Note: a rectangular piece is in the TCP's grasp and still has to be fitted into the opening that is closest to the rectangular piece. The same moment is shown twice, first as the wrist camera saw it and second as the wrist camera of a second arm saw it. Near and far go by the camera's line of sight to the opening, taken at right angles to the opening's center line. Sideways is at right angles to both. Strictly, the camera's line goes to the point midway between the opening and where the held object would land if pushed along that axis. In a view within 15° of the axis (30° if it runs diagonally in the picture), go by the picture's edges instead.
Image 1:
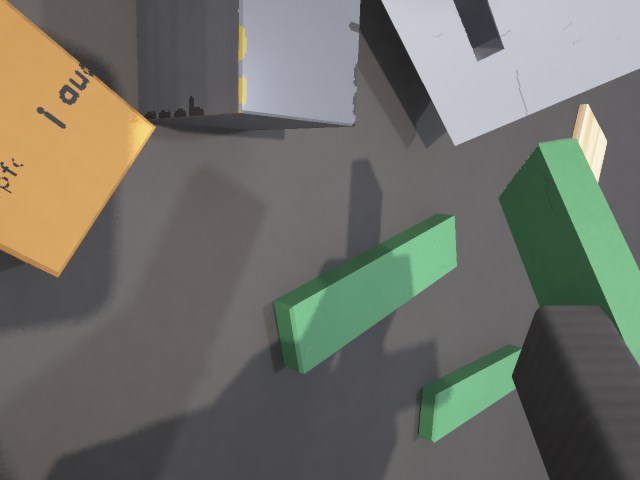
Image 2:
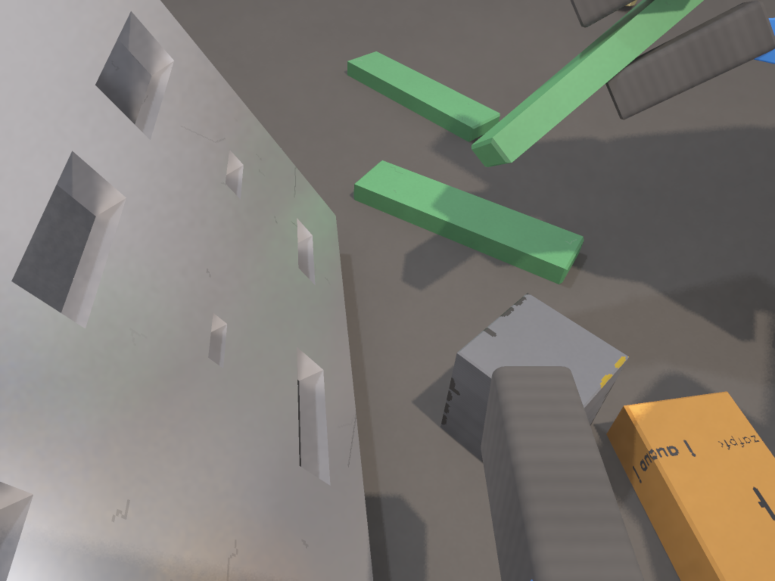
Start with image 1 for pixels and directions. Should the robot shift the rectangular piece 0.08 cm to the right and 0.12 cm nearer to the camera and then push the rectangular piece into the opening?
No. Swing the rectangular piece's tail end 20° nearer to the camera, pivoting on its tip. Roll it 31° anticlockwise, as seen from its tail end. Then make that move, and push it straight in.
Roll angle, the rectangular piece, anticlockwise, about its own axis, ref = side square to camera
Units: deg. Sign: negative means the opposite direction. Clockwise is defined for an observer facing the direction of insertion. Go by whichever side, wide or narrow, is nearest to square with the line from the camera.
-33
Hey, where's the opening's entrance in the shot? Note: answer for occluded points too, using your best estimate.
[479, 24]
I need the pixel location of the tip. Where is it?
[532, 167]
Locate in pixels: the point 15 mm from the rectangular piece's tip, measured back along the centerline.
[567, 250]
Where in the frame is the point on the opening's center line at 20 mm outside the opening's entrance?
[500, 75]
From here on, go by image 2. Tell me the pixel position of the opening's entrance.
[305, 250]
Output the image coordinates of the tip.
[487, 155]
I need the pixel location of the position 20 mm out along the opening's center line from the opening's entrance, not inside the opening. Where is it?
[382, 210]
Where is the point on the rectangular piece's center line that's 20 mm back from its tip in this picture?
[562, 92]
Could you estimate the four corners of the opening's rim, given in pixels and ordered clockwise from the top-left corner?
[297, 218], [312, 235], [315, 285], [298, 268]
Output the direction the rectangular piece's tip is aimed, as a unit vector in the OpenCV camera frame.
[-0.76, 0.64, 0.03]
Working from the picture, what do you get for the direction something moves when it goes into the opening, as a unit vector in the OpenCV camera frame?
[-0.87, 0.41, 0.27]
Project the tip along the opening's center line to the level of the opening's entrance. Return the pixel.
[307, 249]
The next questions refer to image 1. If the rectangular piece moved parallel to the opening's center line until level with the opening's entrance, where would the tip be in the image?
[477, 31]
